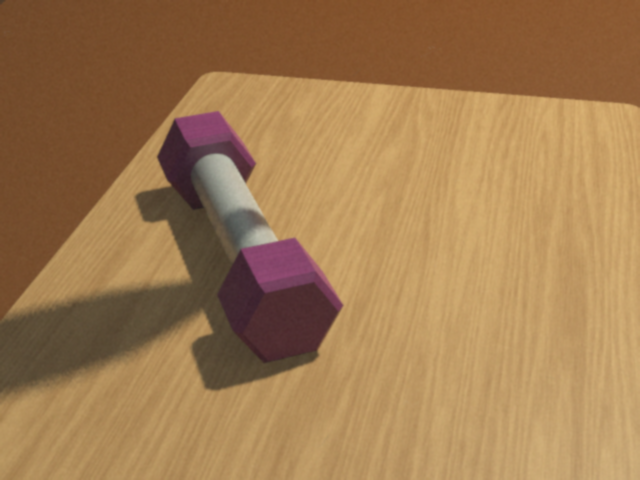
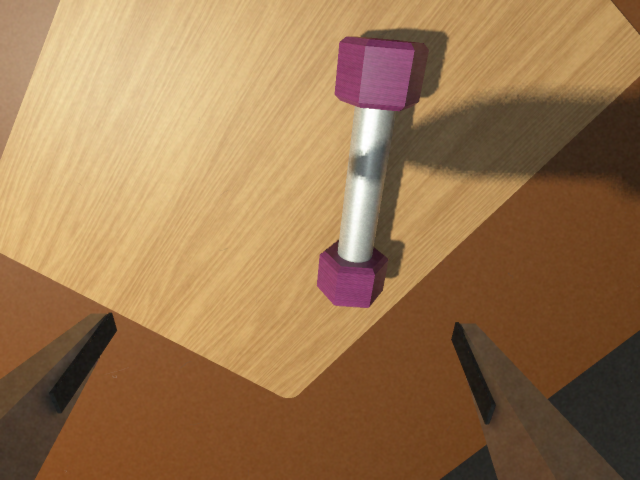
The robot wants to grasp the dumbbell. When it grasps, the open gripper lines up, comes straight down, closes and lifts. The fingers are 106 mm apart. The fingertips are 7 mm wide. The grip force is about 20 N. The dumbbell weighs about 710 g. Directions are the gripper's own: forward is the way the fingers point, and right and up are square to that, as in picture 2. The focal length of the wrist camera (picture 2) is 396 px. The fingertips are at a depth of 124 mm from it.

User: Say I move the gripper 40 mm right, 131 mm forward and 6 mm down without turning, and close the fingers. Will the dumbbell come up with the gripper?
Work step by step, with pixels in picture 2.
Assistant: Open fingertips: (281, 189) and (454, 193)
Their height above the table: 31 mm
Way in: clear.
The fingers overlap it by 2 mm from their tips.
They meet a corner or a slope.
That's too steep for friction to hold.
Answer: No.

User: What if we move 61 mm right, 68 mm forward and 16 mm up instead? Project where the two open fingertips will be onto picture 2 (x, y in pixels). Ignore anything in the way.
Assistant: (315, 195) and (553, 202)

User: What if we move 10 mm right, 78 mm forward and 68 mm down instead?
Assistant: (223, 323) and (409, 328)

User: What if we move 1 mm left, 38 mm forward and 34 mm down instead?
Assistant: (170, 323) and (411, 329)

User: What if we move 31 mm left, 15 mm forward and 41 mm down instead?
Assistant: (77, 373) and (344, 380)

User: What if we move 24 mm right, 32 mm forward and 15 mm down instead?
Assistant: (219, 299) and (481, 306)

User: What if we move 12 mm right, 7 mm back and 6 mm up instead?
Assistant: (139, 320) and (503, 330)
